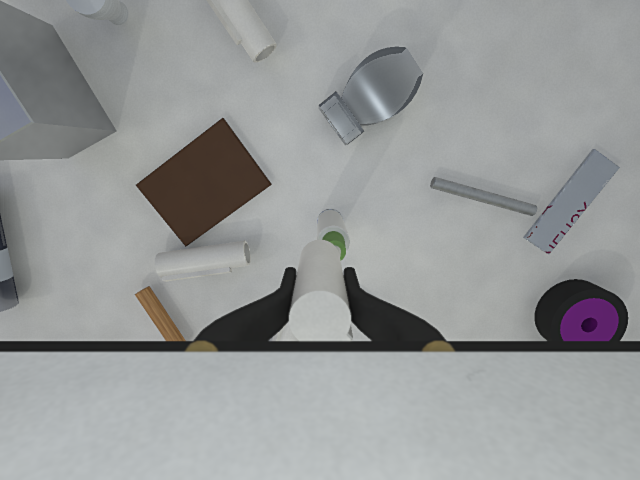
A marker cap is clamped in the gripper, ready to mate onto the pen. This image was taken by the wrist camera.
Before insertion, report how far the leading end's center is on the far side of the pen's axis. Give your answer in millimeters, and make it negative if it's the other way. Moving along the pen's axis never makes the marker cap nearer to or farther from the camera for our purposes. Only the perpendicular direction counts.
-2

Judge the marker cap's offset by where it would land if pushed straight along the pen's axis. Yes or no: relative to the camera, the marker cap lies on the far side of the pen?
No

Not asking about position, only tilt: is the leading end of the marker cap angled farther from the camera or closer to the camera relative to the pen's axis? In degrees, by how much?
0°

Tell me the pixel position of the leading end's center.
(319, 258)

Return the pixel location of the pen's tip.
(335, 259)

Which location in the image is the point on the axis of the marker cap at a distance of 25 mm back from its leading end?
(319, 281)

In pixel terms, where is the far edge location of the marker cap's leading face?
(321, 277)

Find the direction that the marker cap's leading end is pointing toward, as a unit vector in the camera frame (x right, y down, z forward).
[0.00, -0.23, 0.97]

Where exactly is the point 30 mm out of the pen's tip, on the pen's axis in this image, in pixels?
(339, 287)

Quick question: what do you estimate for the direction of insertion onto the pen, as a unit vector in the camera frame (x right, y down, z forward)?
[0.00, -0.23, 0.97]

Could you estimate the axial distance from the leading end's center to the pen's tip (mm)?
4

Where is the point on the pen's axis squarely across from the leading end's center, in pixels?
(336, 261)

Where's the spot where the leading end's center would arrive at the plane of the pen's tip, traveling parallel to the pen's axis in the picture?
(319, 255)
